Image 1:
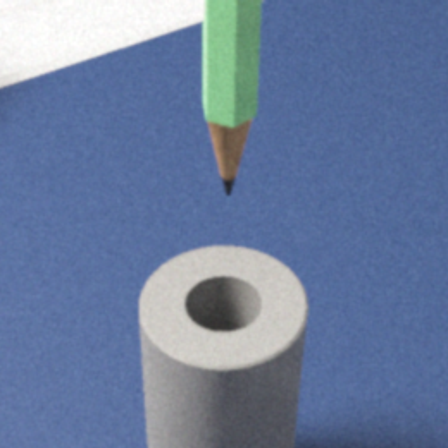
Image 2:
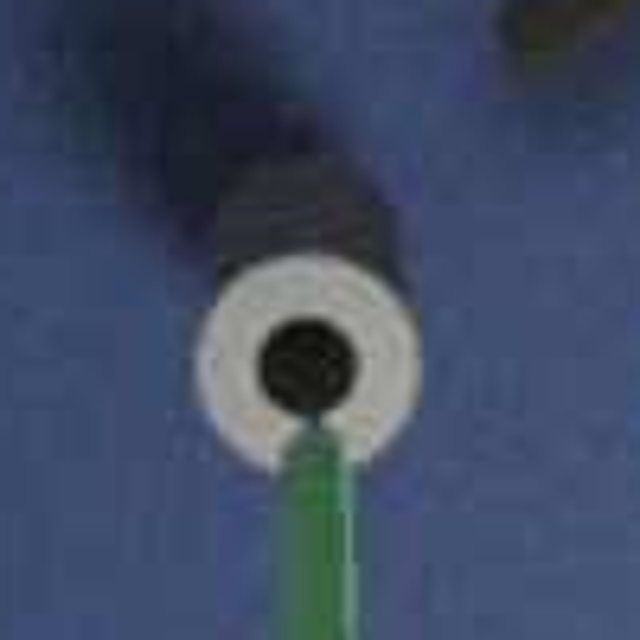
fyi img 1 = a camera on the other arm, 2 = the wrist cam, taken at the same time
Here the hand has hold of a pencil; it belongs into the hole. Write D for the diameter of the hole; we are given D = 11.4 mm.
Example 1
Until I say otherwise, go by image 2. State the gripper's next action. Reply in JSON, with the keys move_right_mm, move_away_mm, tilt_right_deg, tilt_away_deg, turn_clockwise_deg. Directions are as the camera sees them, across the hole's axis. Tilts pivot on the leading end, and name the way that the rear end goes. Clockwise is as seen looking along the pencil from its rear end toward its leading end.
{"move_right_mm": -0.9, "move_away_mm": 1.2, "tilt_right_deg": 0, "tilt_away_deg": 0, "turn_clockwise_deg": 0}
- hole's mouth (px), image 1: (223, 303)
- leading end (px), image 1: (228, 194)
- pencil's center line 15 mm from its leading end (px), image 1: (230, 97)
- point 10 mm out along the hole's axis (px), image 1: (224, 253)
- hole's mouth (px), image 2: (307, 367)
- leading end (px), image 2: (315, 417)
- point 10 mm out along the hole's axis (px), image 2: (306, 394)
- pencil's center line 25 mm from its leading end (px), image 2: (315, 497)
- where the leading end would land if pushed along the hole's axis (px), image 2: (315, 357)
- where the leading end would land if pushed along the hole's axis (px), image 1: (225, 310)

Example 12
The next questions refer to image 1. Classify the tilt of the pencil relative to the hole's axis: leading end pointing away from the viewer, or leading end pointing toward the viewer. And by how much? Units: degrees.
0°

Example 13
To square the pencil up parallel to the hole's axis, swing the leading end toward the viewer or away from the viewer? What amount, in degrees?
0°
